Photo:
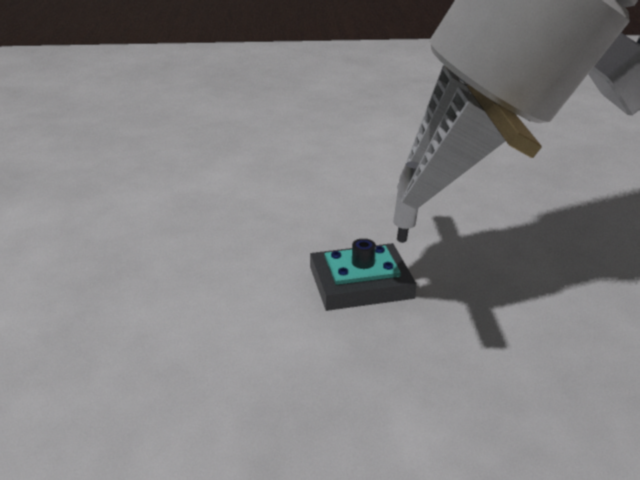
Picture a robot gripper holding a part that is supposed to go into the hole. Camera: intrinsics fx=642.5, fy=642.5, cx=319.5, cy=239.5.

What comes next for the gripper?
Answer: Tilt the part's top 3.5 degrees left, pivoting on its tip. Move the part 19.8 mm left and 14.6 mm away from the camera. Then push it straight in.
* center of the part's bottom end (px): (401, 240)
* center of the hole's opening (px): (364, 244)
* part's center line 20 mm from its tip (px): (406, 207)
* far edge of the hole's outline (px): (364, 241)
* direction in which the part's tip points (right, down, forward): [-0.06, 0.84, 0.54]
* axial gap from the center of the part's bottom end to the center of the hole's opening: 13.3 mm
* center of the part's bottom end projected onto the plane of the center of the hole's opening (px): (399, 261)
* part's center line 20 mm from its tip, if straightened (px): (404, 207)
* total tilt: 3.5 degrees
